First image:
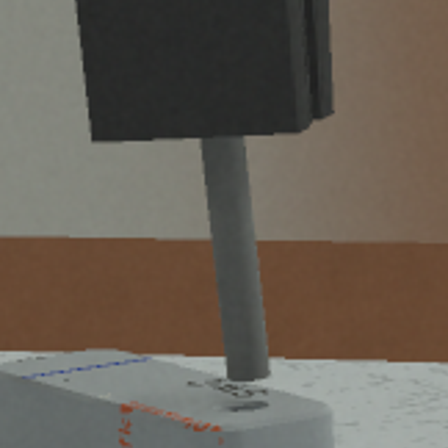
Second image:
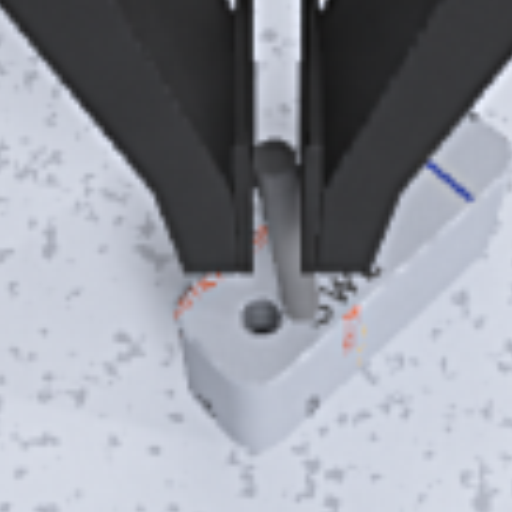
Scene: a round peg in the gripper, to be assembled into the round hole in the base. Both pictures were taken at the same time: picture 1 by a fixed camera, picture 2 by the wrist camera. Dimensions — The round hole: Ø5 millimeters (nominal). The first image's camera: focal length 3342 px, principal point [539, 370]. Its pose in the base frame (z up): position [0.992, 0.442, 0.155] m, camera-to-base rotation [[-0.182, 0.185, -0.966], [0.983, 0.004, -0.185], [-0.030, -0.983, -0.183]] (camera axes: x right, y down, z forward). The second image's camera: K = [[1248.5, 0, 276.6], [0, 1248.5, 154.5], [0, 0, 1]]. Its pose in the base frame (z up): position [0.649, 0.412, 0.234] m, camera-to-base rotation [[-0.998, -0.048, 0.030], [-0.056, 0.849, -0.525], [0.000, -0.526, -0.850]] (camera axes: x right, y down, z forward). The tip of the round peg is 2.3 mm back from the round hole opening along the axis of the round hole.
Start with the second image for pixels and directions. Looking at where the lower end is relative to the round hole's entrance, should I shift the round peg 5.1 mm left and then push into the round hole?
No. Tilt the round peg's tail end 6° right and 2° to the near side, pivoting on its lower end. Then make that move, and push it straight in.
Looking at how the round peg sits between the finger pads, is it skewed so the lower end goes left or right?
right
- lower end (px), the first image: [249, 375]
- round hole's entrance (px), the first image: [241, 405]
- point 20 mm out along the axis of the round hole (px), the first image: [232, 219]
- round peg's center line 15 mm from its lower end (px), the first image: [233, 241]
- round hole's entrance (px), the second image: [261, 314]
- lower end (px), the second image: [301, 306]
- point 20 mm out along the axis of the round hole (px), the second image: [259, 241]
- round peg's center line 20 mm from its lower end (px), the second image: [286, 225]
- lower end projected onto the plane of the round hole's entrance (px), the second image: [301, 313]
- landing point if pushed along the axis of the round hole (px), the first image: [249, 396]
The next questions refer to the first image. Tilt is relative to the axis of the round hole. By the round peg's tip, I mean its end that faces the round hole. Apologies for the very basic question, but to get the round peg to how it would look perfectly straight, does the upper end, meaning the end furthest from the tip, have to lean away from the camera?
Yes
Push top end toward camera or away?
away
